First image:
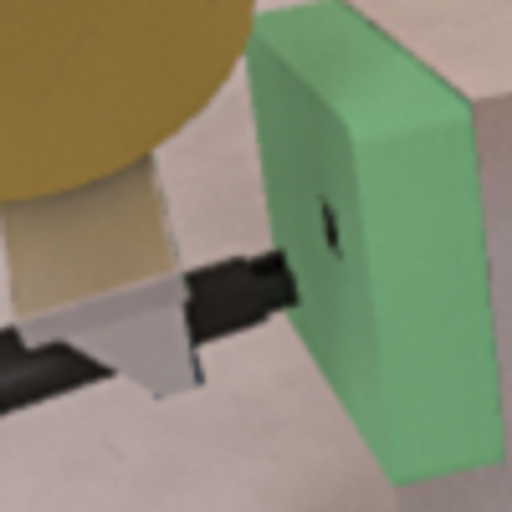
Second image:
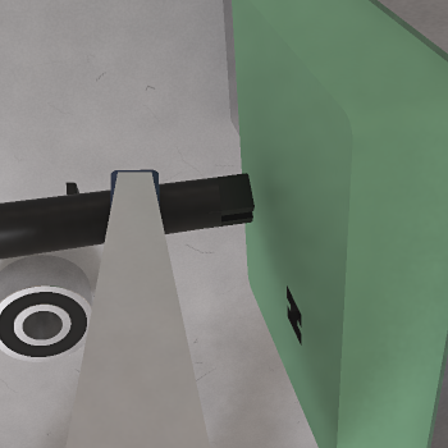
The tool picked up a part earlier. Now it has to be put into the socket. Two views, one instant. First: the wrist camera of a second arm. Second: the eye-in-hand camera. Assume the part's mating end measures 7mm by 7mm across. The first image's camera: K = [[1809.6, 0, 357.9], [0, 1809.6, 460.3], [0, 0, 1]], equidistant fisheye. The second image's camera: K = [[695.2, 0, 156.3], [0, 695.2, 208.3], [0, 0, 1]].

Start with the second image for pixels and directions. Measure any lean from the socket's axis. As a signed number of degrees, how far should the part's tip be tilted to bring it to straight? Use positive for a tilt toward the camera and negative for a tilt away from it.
-4°
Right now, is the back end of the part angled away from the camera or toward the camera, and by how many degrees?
Away from the camera, 4 degrees
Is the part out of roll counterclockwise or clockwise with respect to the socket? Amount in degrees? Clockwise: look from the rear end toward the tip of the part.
28° clockwise
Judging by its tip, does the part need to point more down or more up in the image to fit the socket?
up
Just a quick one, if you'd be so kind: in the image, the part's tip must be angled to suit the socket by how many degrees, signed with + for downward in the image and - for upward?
-4°
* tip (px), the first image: (291, 276)
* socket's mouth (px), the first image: (330, 228)
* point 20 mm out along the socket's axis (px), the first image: (201, 255)
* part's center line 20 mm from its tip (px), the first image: (174, 314)
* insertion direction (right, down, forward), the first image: [0.96, -0.23, 0.18]
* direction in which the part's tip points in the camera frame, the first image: [0.94, -0.32, 0.12]
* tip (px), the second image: (250, 197)
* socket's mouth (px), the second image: (294, 315)
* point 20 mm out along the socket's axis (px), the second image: (190, 337)
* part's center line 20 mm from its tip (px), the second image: (145, 212)
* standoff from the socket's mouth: 3.6 mm
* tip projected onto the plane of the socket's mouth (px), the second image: (269, 194)
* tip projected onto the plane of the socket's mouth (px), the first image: (313, 271)
